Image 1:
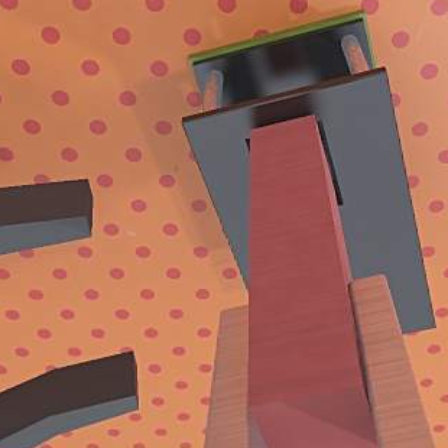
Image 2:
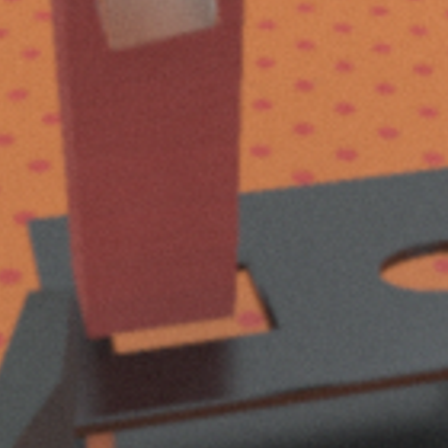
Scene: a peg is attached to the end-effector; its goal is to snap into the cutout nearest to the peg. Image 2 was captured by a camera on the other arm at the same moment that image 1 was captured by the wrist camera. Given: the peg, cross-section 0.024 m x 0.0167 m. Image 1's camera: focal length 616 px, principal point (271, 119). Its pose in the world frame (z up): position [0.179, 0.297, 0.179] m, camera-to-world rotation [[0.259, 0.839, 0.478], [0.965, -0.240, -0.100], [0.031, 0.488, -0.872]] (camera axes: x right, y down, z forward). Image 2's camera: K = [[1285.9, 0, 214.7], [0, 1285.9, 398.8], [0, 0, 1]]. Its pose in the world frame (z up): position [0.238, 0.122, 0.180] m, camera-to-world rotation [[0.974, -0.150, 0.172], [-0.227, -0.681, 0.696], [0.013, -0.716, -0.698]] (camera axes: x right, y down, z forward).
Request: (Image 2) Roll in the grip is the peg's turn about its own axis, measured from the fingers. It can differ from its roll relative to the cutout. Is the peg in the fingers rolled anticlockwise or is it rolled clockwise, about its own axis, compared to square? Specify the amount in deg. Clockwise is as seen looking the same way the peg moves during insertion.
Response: 0°

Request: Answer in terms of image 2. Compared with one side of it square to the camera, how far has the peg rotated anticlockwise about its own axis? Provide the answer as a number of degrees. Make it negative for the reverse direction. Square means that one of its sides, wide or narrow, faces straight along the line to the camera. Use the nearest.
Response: 10

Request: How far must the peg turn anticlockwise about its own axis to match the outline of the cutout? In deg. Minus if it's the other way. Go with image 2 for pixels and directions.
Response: 0

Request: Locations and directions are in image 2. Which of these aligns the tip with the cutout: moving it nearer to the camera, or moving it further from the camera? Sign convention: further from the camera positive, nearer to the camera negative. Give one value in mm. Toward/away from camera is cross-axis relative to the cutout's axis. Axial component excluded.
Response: 1

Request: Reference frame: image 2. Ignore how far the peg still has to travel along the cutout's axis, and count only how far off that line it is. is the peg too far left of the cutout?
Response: yes

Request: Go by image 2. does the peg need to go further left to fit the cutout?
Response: no
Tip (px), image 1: (293, 160)
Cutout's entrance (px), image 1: (296, 173)
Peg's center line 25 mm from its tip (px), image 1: (299, 221)
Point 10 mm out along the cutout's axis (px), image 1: (298, 195)
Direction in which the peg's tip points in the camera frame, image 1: [-0.03, -0.49, 0.87]
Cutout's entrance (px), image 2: (184, 301)
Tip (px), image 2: (152, 295)
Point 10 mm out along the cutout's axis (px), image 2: (183, 253)
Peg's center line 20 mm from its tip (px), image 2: (149, 195)
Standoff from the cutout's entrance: 2 mm
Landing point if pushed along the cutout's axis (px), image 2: (153, 303)
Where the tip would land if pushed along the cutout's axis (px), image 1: (293, 156)

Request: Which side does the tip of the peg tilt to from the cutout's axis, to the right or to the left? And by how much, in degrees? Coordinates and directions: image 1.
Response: 0°
